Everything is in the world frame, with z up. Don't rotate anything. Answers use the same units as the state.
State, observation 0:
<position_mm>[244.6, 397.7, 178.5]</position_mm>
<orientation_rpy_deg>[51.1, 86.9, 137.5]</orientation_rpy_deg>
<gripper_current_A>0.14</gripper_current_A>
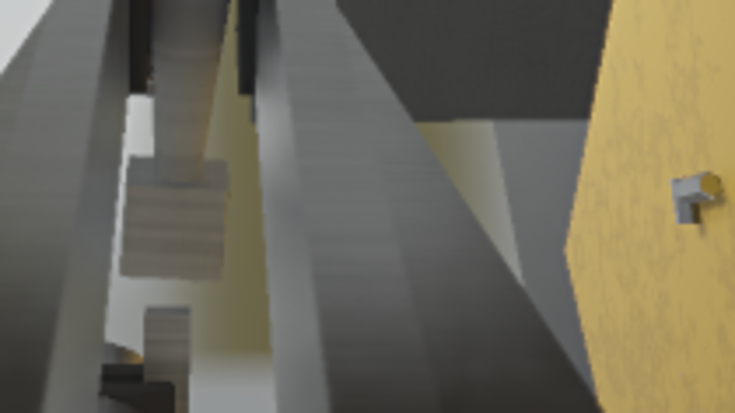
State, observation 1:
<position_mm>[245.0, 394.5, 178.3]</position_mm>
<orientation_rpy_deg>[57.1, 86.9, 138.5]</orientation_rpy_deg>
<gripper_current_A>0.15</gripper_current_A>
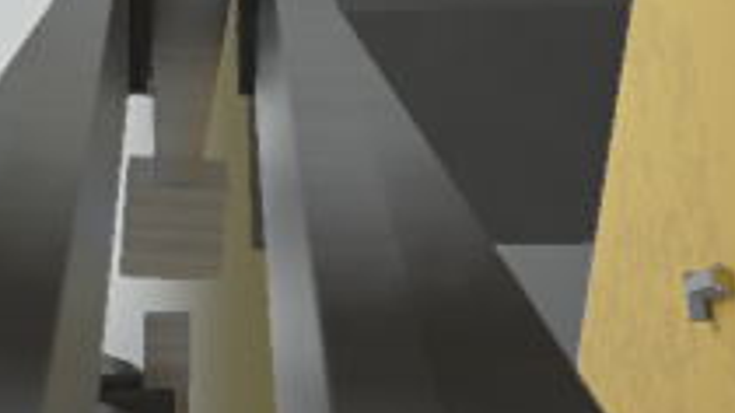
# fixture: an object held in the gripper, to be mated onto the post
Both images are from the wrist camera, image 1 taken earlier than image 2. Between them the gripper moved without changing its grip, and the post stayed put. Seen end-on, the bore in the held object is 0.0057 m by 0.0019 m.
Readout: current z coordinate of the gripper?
178.3 mm

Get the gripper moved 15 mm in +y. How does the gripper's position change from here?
[0.0, 15.0, 0.0]
